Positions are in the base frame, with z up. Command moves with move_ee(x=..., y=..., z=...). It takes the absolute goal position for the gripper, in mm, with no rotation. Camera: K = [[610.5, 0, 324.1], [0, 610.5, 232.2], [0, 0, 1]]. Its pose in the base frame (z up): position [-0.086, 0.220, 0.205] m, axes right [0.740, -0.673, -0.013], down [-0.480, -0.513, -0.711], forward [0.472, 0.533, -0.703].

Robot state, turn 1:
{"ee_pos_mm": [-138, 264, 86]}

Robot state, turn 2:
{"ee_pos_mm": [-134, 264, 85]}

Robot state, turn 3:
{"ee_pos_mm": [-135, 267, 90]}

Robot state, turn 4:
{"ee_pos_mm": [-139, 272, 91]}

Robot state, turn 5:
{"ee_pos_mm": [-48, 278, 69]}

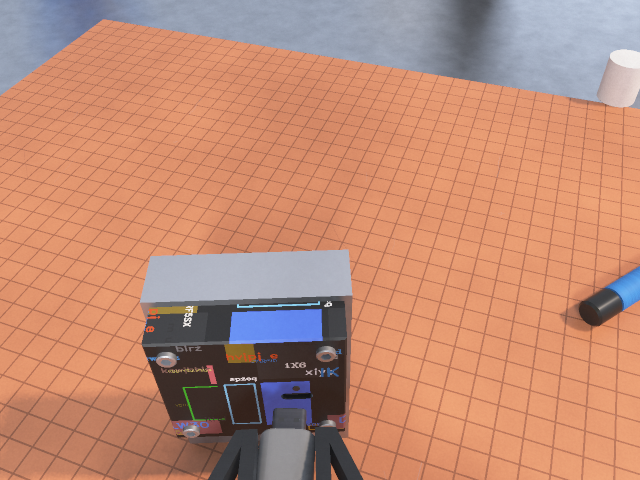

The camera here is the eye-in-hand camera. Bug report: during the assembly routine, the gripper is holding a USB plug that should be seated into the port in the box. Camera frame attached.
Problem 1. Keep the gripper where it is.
move_ee(x=-48, y=278, z=69)
